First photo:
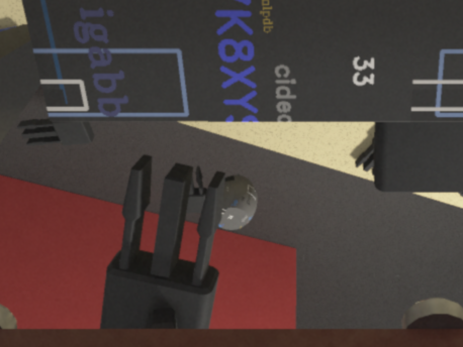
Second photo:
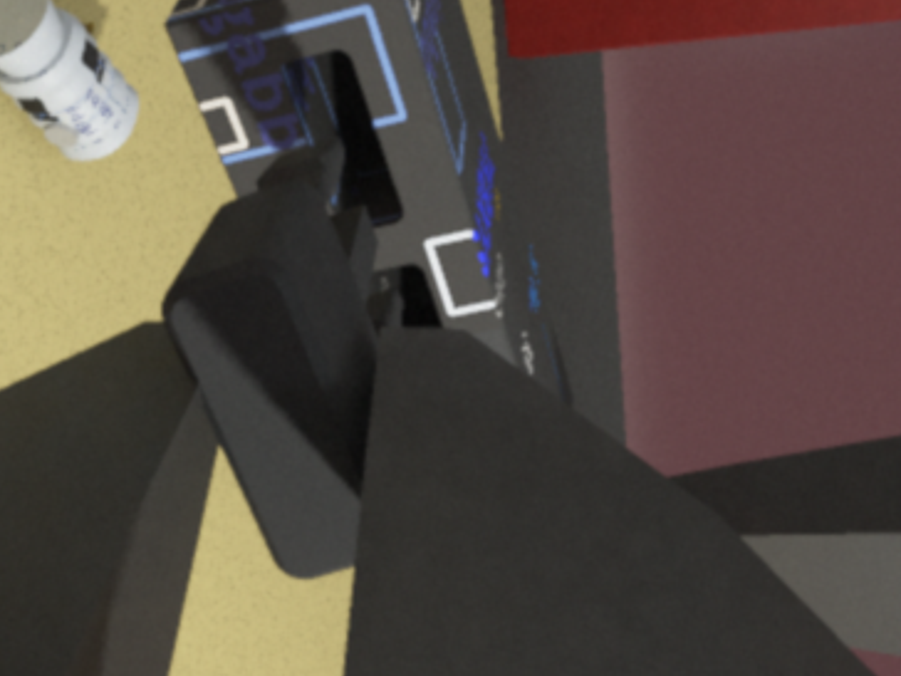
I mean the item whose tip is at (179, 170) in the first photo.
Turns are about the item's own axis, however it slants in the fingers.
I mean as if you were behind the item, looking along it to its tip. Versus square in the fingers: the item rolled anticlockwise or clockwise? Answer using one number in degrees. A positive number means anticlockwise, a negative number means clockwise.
21
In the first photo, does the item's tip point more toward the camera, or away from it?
toward
